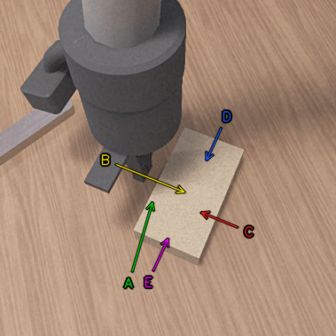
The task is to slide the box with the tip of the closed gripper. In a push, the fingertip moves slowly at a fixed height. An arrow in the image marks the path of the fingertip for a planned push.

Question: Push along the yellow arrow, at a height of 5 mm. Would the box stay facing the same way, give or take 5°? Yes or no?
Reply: Yes
